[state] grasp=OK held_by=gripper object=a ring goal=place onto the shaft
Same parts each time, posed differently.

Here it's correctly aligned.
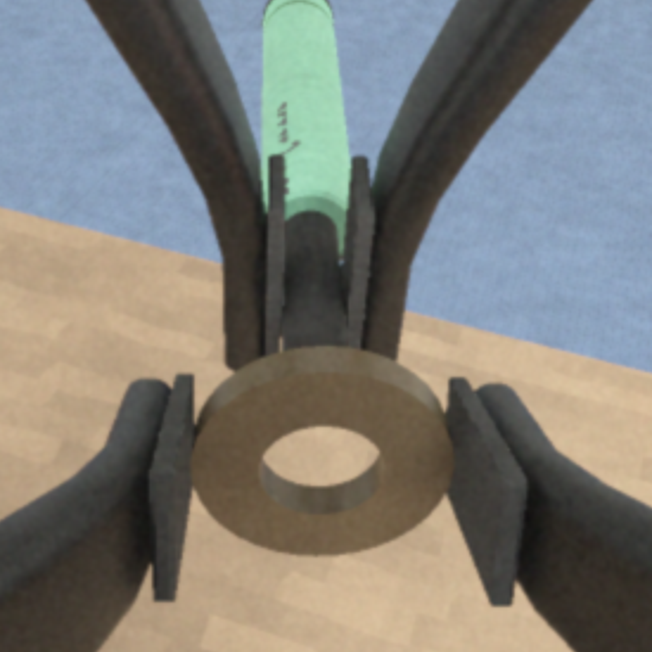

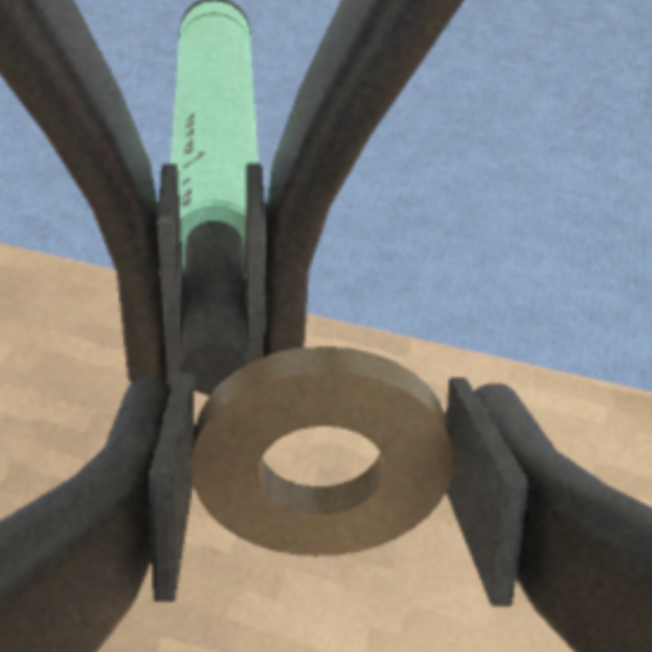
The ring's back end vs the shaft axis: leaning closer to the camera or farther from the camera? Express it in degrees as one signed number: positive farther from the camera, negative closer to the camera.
+1
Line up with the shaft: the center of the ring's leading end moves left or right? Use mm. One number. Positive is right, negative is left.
-10.9
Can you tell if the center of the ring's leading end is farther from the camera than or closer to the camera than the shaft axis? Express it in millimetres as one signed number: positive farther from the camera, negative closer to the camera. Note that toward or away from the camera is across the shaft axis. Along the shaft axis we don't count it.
+1.2
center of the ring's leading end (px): (320, 444)

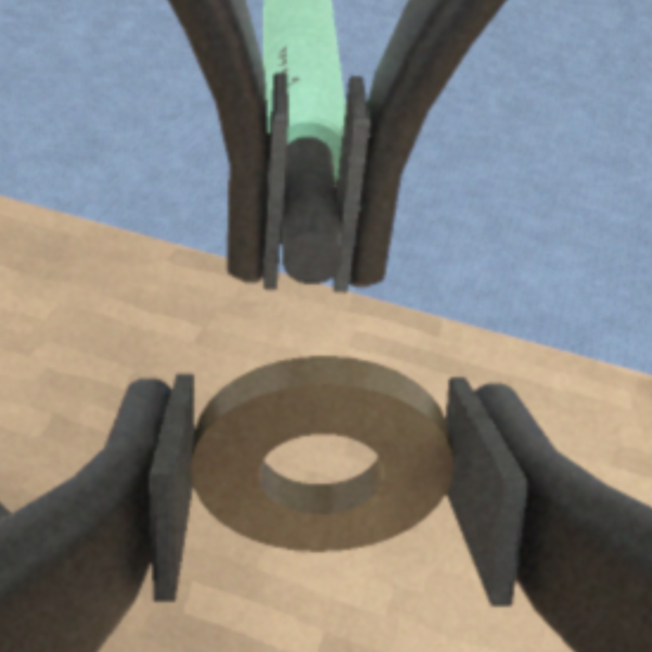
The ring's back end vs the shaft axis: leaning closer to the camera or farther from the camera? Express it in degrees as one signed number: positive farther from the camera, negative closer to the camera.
+6
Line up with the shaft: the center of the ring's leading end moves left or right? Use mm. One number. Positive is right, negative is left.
+0.3
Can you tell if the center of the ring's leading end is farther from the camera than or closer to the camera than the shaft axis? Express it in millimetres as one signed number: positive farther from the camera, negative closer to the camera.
+3.4
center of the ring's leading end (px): (320, 445)

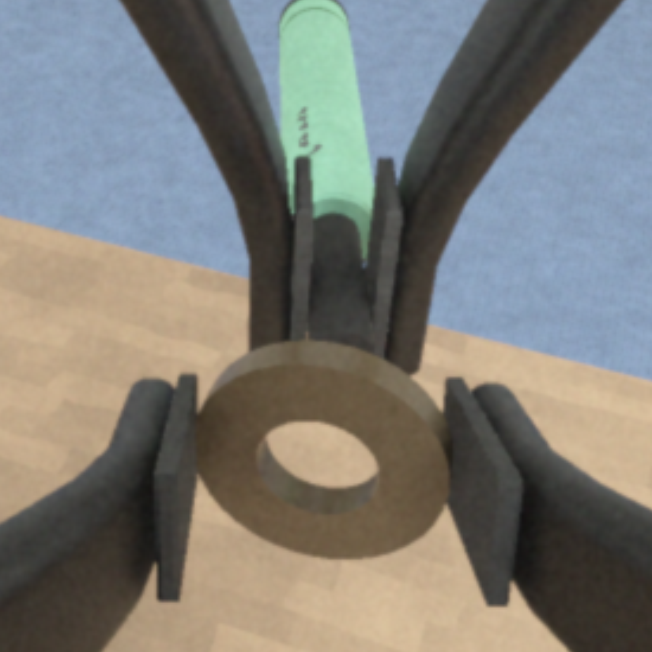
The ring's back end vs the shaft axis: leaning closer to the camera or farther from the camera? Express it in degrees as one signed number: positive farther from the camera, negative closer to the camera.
-2
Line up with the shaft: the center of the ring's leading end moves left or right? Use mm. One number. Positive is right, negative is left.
+2.5
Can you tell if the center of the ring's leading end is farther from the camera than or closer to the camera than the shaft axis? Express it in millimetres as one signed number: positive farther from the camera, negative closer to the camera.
-0.3
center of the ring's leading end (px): (325, 442)

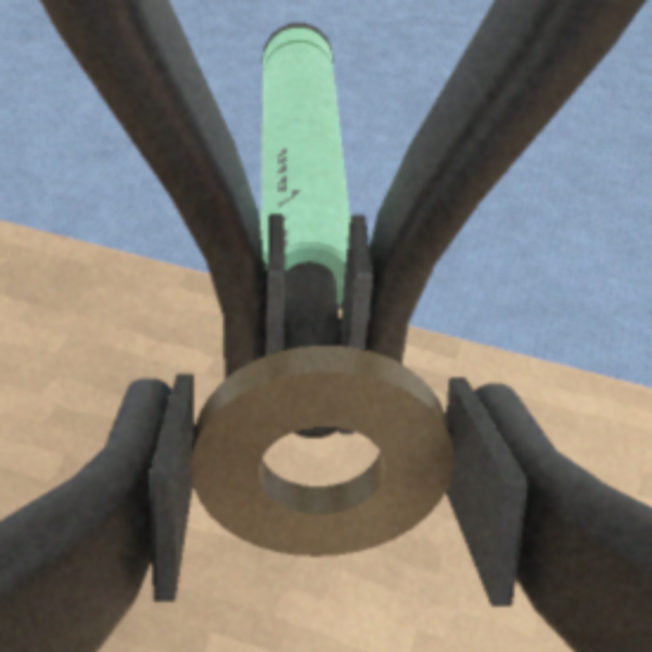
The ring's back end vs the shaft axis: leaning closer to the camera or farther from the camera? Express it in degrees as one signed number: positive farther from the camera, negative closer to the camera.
0
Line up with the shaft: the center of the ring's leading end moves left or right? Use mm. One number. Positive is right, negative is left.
-0.4
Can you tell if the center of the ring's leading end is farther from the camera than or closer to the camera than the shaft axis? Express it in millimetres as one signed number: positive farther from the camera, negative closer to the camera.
-6.1
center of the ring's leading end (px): (320, 443)

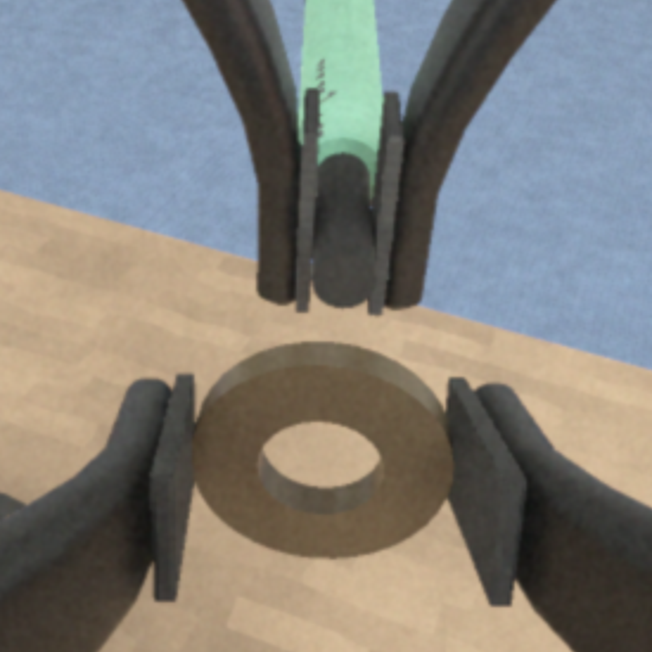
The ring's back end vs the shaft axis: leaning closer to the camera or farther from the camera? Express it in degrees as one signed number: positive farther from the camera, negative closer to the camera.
-1
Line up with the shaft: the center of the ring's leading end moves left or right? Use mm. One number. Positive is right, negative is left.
+2.4
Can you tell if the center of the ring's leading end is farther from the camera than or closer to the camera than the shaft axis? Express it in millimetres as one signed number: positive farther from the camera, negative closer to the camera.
+3.7
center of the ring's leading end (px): (322, 443)

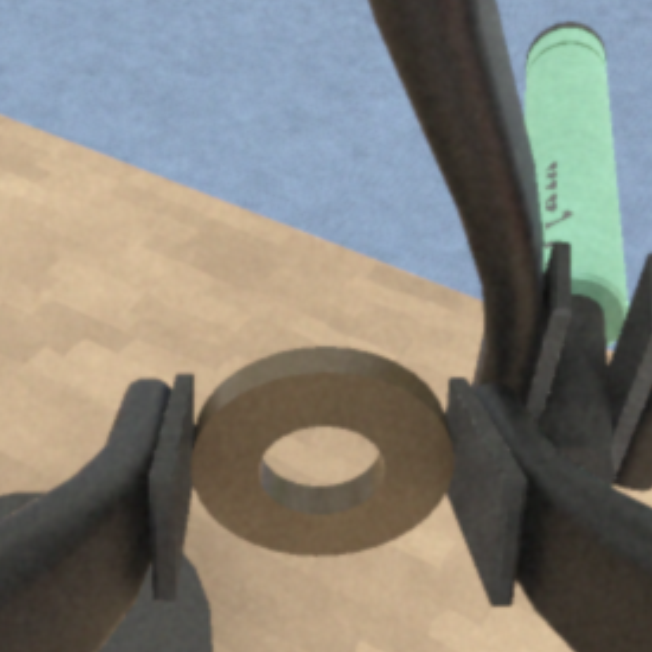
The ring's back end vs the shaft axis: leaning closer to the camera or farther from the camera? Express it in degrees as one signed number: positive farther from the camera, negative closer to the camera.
0
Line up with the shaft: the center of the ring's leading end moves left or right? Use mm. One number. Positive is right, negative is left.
+26.1
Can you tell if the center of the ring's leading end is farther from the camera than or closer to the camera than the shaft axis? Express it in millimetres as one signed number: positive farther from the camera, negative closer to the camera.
-2.9
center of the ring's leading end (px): (320, 444)

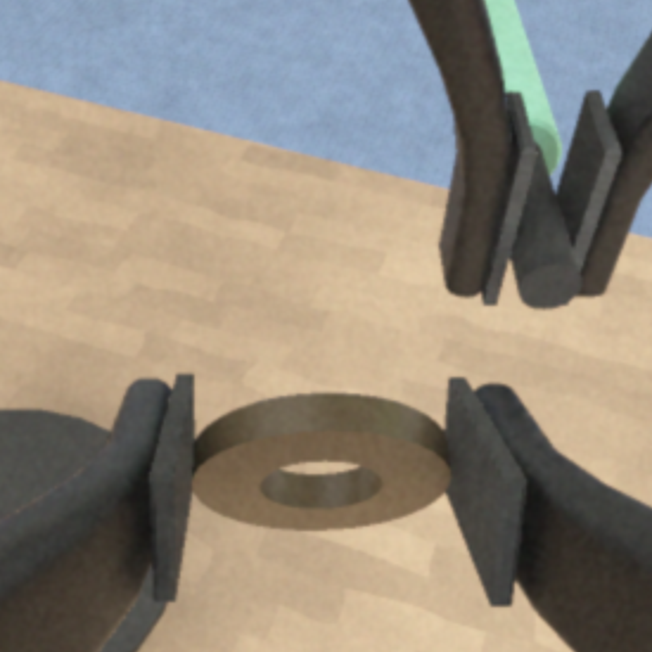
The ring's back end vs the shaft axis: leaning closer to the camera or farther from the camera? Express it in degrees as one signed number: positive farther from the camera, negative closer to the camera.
+13
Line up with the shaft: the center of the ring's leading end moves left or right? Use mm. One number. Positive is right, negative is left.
+28.1
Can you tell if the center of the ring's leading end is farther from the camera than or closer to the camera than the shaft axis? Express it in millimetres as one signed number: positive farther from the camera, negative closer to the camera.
-8.2
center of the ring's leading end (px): (319, 450)
